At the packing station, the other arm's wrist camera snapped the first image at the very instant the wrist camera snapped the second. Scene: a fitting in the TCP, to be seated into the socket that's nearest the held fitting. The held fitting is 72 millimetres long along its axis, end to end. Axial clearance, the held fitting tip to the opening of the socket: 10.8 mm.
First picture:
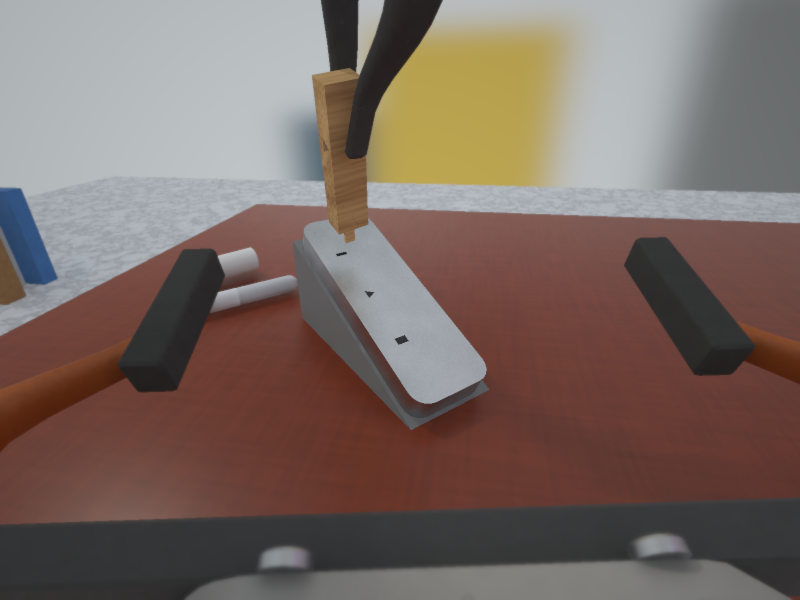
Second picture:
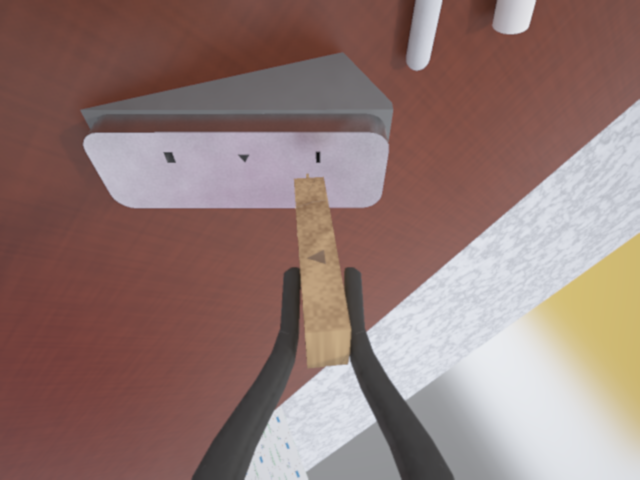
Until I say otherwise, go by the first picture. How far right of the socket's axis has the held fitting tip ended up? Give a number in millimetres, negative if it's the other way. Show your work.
Tip at (350, 241), socket at (341, 254)
Gap along the axis ≈ 10.8 mm
Pushed straight in, it lands at (347, 258)
Its miss has a component of 6.1 px right
Scale that way ≈ 2.11 px/mm
Offset = 6.1 / 2.11 = 2.9 mm
=> 2.9
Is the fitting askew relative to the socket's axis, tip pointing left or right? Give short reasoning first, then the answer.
Tip at (350, 241)
50 mm back along its center line: (342, 137)
If it were straight, that would be at (367, 139)
The difference has a component of 25.3 px left
At about 2.71 px/mm, that's 25.3 / 2.71 = 9.3 mm
Its back end leans asin(9.3 / 50) = 11° that way, so its tip points right
=> Right
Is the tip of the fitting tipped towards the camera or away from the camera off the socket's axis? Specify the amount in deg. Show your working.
If it were straight, the fitting would be seen about 50° from end-on
It's seen about 50° from end-on
Its back end leans 50 - 50 = 0°
=> 0°
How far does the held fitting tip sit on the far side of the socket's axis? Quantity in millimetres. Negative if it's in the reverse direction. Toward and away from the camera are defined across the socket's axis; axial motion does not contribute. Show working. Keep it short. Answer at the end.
The first picture: tip at (350, 241), socket at (341, 254)
The second picture: tip at (307, 179), socket at (318, 157)
Let g be the gap along the axis, d the offset away from the first picture's camera, and s the offset to the right in the first picture
s ≈ 2.9 mm
In the first picture it looks 6.4 mm out along the axis: 0.75 g + 0.66 d - 0.01 s = 6.4
In the second picture it looks -3.8 mm across the axis (right is positive): 0.85 d - 0.53 s = -3.8
Solving: g = 10.9 mm, d = -2.7 mm
=> -2.7
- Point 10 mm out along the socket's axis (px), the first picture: (344, 238)
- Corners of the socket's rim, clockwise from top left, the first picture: (335, 254), (345, 251), (347, 253), (337, 256)
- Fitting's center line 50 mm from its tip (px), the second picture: (319, 281)
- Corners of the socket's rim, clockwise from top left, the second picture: (315, 151), (320, 151), (320, 162), (316, 162)
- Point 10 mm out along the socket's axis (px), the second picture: (318, 175)
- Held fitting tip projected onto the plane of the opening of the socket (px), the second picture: (308, 159)
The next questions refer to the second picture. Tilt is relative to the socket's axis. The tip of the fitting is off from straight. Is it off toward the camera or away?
away
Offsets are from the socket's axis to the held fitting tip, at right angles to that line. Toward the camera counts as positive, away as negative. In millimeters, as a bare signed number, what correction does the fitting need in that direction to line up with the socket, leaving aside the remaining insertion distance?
1.2
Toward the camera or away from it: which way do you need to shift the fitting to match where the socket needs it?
Toward
